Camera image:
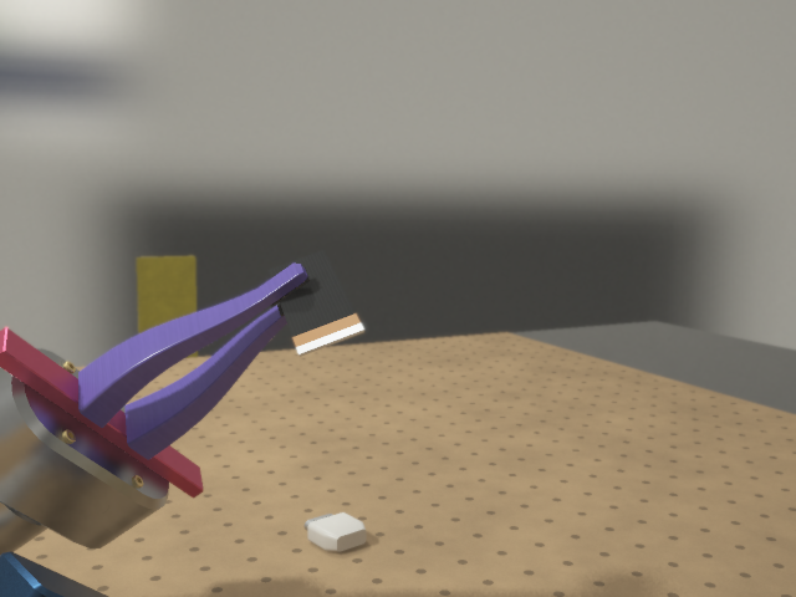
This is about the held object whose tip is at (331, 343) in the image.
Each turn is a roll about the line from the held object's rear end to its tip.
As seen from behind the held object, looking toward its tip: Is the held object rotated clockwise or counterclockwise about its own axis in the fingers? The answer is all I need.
Counterclockwise
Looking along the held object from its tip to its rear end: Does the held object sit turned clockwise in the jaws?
Yes
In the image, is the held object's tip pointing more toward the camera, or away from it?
Toward
